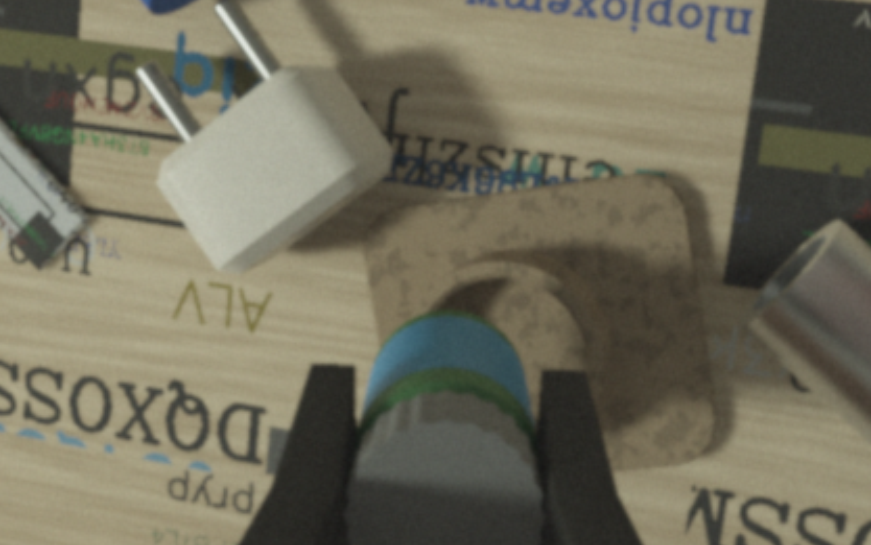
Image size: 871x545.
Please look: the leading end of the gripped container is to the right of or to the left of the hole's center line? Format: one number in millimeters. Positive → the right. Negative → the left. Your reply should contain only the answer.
-6
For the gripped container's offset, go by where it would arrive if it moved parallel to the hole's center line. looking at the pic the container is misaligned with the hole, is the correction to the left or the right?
to the right
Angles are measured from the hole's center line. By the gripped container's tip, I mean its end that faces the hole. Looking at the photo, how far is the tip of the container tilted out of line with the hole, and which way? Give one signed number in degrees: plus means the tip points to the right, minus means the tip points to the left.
-12°
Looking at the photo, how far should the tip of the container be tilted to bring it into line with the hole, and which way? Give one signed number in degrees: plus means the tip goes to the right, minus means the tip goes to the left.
12°
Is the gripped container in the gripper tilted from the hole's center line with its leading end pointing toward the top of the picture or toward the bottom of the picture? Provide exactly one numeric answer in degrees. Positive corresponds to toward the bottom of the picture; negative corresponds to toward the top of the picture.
-1
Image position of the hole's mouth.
(501, 362)
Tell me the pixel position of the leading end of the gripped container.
(447, 382)
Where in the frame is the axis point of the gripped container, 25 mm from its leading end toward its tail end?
(446, 432)
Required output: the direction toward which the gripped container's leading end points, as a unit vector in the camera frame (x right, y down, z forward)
[0.00, -0.17, 0.99]
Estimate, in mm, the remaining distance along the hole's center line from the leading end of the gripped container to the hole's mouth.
14 mm
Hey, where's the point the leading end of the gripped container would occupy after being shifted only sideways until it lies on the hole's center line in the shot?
(486, 382)
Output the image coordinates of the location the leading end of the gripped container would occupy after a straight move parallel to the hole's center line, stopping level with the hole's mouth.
(465, 361)
